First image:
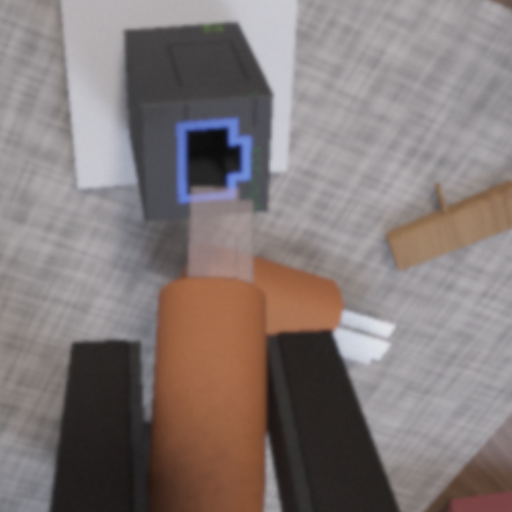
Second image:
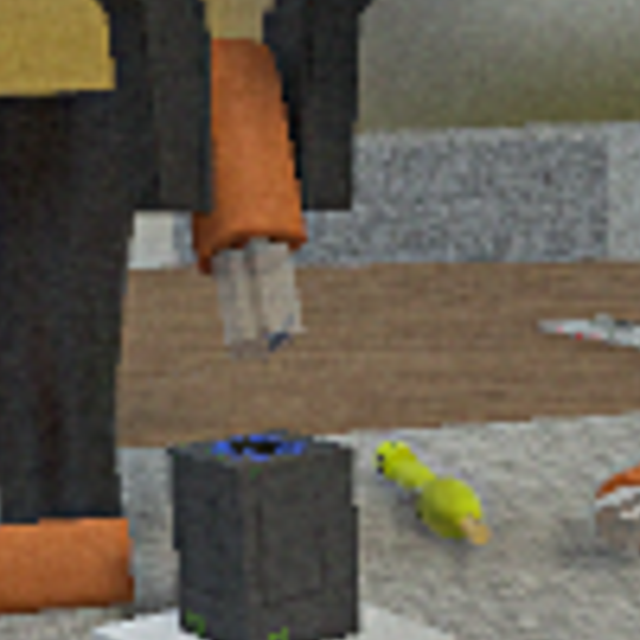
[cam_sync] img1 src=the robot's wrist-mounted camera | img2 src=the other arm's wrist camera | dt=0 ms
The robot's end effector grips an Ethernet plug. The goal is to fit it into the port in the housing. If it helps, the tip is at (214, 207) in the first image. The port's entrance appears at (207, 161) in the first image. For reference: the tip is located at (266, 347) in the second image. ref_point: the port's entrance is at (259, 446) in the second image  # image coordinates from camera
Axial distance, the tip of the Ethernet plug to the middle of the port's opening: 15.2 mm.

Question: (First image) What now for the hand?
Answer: Swing the Ethernet plug's back end 16° right and 25° towards the camera, pivoting on its tip. Move the Ethernet plug 1.0 mm right and 1.4 mm away from the camera. Then guide it straight in.
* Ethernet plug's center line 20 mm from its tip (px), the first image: (210, 335)
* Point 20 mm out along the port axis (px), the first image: (229, 231)
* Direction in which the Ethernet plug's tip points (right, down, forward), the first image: [0.06, -0.90, 0.44]
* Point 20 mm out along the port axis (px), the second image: (253, 316)
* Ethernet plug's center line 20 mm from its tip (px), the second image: (246, 226)
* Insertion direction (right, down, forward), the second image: [0.05, 0.95, 0.30]
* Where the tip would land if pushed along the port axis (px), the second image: (270, 446)
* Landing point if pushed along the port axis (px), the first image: (199, 156)
